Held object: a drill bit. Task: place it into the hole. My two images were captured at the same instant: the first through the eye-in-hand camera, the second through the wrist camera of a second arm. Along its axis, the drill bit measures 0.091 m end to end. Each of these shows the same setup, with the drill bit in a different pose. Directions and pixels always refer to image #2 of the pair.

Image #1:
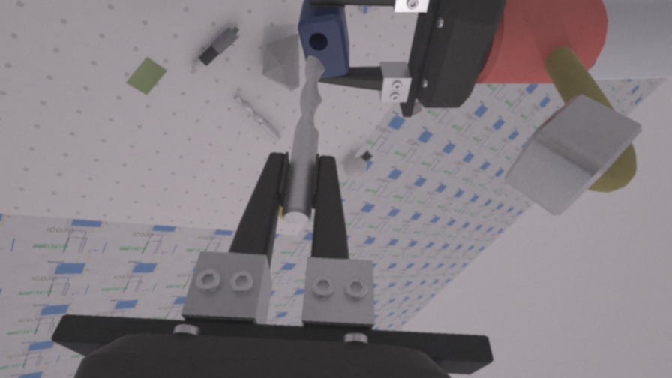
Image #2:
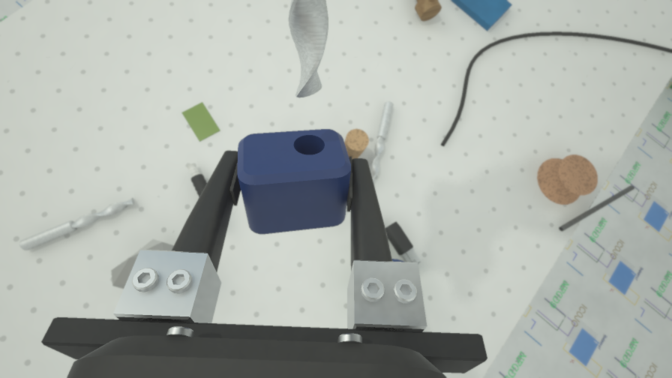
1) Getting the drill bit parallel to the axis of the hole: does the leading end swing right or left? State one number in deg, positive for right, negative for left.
0
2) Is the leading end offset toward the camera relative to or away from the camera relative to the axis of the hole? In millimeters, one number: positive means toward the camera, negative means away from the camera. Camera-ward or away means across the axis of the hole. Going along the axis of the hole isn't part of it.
0

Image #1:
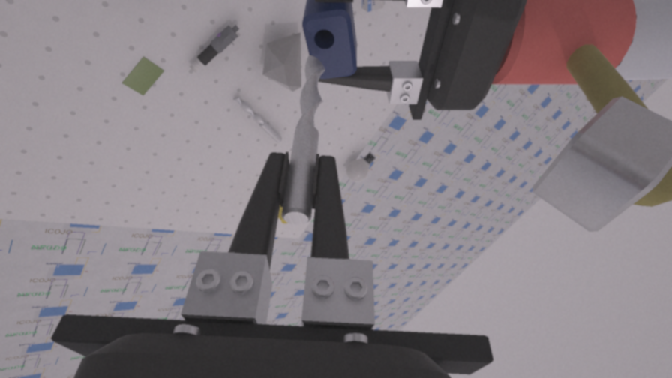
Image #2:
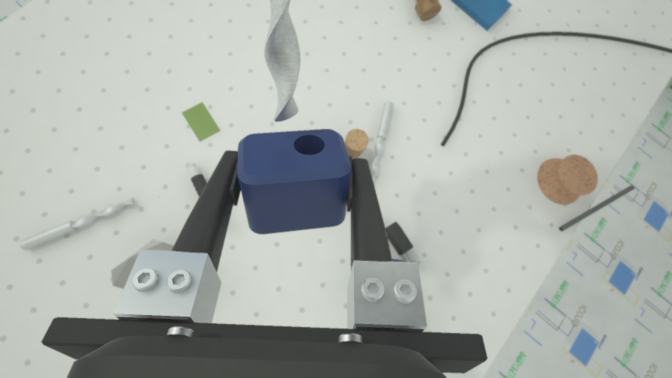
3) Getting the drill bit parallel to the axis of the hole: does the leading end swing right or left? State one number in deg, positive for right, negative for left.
0
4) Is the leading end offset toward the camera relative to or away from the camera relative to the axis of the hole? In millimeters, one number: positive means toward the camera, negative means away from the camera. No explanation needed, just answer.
-4
